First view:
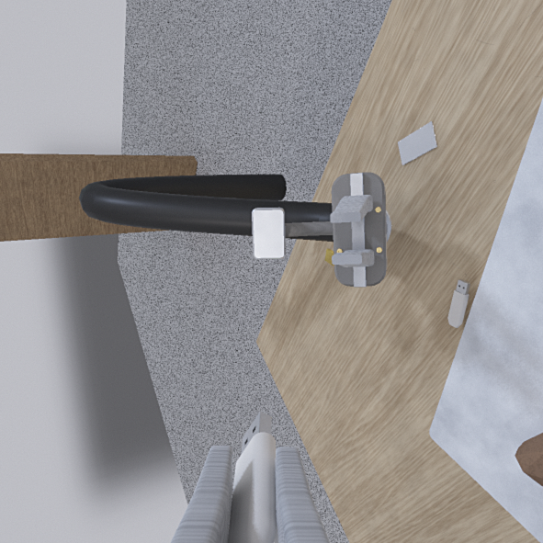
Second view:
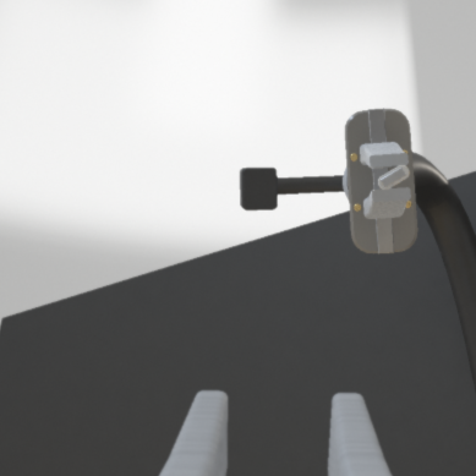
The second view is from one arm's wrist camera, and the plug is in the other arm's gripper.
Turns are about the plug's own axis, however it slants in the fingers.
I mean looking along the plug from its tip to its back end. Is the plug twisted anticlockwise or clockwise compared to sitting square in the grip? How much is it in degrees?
Anticlockwise, 27 deg
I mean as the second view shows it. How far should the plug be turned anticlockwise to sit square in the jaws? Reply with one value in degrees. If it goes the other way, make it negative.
-27
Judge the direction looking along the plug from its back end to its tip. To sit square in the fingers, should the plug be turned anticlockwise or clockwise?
Anticlockwise
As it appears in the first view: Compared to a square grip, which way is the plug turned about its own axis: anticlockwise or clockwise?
Clockwise
